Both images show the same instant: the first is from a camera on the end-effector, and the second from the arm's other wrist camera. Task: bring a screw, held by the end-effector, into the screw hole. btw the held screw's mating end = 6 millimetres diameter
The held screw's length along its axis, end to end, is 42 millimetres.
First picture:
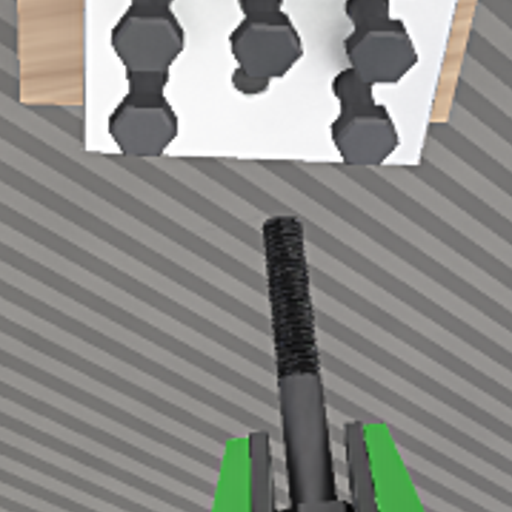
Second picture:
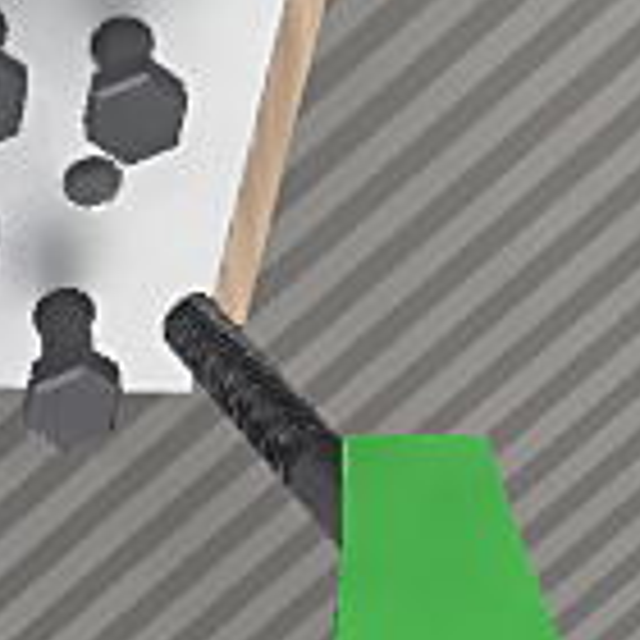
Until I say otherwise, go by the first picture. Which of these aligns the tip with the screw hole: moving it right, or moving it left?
left

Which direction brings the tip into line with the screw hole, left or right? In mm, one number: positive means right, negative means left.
-3

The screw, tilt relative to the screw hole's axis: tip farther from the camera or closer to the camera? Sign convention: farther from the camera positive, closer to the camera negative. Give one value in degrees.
-21

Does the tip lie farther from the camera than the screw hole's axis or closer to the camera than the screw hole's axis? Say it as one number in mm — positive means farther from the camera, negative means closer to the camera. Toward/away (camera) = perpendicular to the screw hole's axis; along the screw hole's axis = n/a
+7

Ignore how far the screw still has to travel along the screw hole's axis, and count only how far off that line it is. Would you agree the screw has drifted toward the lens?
No

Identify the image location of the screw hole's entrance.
(251, 80)

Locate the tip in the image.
(281, 223)

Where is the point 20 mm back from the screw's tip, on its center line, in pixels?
(297, 362)

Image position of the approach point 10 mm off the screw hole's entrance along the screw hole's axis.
(254, 116)

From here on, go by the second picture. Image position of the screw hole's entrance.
(92, 183)

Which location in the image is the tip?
(187, 318)

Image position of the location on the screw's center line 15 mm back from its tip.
(271, 414)

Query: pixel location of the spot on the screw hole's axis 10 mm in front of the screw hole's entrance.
(100, 237)

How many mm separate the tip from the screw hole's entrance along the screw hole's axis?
28 mm

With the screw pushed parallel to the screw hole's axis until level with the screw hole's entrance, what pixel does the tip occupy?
(151, 158)

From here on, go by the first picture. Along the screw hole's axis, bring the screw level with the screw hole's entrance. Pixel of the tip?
(269, 110)
